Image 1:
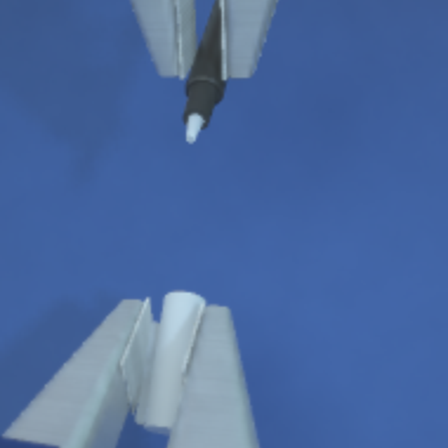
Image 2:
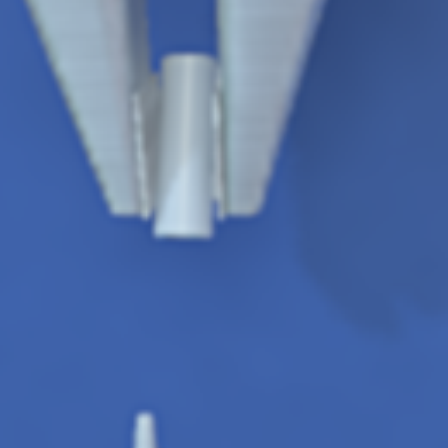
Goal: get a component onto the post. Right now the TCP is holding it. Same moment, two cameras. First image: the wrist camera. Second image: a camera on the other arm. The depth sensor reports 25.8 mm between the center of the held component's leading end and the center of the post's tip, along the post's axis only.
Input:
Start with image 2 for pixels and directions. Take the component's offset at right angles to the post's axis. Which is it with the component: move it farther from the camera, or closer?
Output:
Move it closer to the camera, 29.5 mm.
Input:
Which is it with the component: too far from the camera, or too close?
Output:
Too far from the camera, 29.5 mm.
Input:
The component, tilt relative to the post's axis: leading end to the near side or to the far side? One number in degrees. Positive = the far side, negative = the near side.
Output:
-9.0
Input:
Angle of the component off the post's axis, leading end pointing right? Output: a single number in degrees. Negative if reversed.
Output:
-1.4
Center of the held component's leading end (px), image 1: (185, 299)
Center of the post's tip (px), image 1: (190, 139)
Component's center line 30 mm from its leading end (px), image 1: (168, 416)
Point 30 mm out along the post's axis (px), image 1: (163, 238)
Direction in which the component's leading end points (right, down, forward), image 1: [0.09, -0.91, 0.42]
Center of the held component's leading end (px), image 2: (183, 236)
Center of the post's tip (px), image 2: (145, 415)
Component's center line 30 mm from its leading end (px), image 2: (189, 79)
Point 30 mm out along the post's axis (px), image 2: (142, 228)
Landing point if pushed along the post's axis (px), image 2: (183, 370)
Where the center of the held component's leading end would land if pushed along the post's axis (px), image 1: (203, 220)
